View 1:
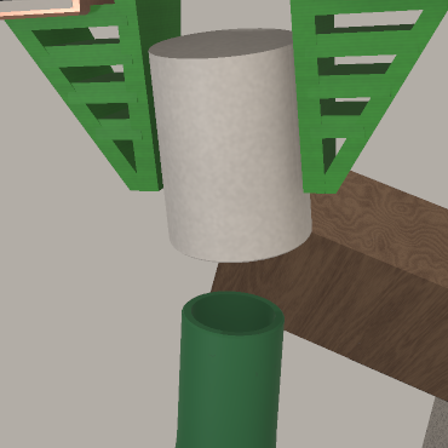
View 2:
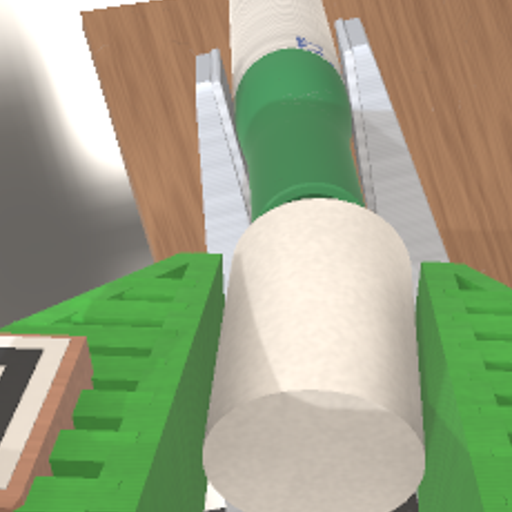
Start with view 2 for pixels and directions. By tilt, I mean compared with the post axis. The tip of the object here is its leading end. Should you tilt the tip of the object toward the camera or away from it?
away
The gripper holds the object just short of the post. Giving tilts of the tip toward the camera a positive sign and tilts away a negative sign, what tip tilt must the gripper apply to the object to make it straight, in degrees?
-3°
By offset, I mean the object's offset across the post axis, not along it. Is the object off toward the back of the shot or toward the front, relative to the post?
Toward the front
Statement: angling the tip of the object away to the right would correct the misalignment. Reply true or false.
false
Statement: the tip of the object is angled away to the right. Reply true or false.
true
